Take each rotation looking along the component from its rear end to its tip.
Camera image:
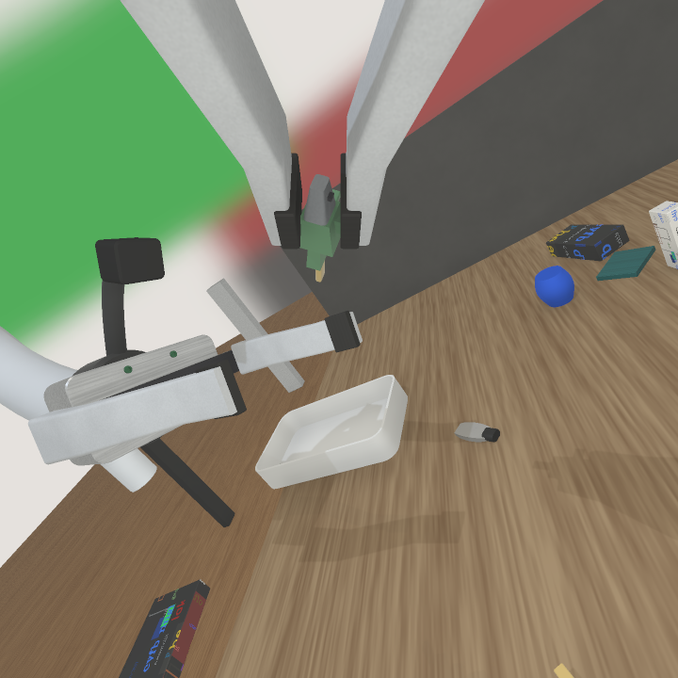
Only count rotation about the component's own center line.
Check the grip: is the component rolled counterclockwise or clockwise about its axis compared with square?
clockwise
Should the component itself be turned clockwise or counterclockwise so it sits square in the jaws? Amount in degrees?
counterclockwise, 18°
